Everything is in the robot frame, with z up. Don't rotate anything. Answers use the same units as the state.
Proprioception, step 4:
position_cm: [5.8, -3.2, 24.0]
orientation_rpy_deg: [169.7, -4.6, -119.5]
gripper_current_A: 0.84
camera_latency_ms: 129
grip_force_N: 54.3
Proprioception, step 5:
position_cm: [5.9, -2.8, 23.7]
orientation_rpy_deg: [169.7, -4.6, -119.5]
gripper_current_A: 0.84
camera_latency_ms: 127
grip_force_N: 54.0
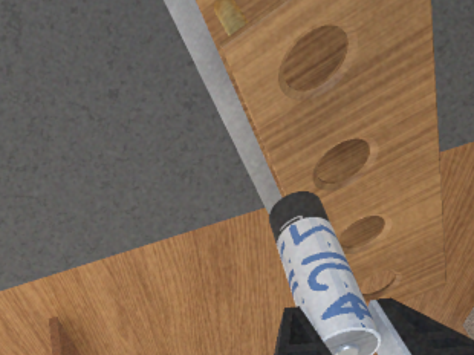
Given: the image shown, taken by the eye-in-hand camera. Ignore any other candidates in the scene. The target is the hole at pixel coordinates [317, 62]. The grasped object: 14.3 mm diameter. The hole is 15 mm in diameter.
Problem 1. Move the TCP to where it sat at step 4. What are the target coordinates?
[5.8, -3.2, 24.0]

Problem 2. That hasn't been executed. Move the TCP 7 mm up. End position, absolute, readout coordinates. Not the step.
[5.9, -2.8, 24.4]
